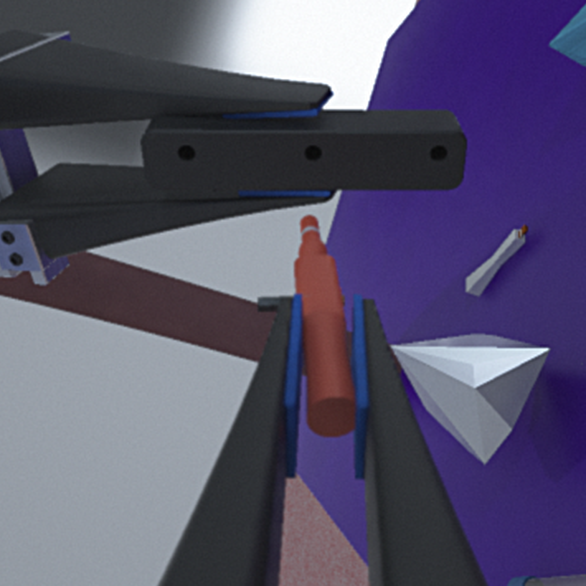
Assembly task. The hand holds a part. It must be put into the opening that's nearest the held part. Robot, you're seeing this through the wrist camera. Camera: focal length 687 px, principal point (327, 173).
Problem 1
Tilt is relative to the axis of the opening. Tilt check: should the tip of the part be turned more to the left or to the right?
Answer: right
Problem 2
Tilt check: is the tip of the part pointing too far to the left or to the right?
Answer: left
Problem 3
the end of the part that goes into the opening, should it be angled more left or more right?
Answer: right
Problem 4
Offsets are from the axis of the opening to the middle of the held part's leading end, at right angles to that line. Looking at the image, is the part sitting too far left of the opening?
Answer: Yes
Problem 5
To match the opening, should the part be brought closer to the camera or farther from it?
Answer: Closer
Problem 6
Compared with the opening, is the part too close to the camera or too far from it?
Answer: Too far
